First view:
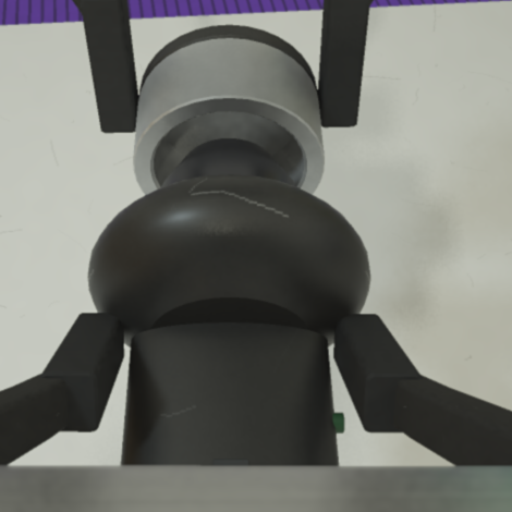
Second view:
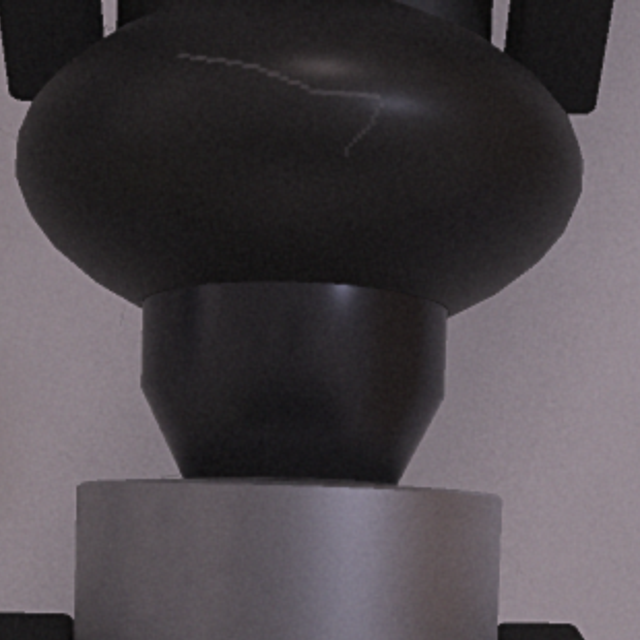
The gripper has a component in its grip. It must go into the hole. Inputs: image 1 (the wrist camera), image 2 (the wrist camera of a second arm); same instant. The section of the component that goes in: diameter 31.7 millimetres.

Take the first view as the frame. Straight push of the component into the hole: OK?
Yes. It's lined up and straight, so slide it straight in.
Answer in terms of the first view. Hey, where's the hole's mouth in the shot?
(228, 171)
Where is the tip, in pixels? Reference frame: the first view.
(228, 173)
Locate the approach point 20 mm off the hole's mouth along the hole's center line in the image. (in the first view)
(229, 239)
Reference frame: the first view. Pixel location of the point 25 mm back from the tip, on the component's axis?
(229, 261)
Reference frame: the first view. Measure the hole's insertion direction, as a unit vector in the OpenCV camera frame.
[0.00, -0.83, 0.55]
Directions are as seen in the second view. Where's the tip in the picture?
(290, 482)
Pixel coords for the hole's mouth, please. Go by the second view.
(289, 490)
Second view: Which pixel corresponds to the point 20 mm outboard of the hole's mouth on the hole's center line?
(295, 298)
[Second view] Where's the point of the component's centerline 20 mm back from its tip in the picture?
(295, 290)
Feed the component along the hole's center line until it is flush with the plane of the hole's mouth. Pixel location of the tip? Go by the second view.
(289, 490)
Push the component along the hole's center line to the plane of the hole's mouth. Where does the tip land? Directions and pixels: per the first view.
(228, 171)
